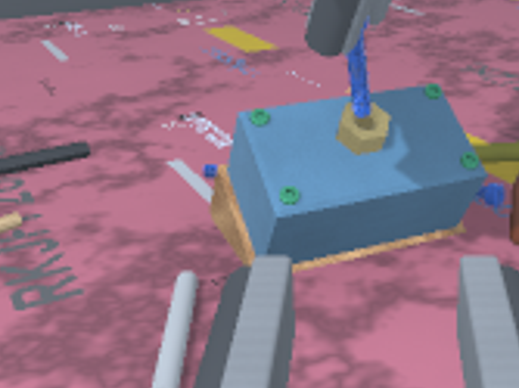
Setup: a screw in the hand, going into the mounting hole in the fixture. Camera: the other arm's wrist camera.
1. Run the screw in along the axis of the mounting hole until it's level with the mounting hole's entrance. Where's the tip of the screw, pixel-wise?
(359, 119)

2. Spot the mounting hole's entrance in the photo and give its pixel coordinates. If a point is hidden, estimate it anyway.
(365, 119)

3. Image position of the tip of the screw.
(362, 112)

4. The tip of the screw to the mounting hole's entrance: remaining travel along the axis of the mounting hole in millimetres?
3.9 mm

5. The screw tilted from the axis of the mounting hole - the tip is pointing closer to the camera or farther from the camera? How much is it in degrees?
7 deg closer

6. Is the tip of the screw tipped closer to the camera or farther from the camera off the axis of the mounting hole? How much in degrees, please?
7 deg closer

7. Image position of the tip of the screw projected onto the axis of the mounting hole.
(368, 112)

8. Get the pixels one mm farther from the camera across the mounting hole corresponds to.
2.3

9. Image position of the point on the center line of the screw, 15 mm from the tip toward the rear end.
(358, 74)

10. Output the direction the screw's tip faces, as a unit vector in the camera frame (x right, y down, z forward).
[0.08, 0.77, 0.63]

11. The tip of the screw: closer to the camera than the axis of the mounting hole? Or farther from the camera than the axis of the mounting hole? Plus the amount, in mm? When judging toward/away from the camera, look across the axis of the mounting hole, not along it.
0.9 mm closer

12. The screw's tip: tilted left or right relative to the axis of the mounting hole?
Right

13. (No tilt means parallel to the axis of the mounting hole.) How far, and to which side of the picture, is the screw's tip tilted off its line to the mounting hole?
21° to the right
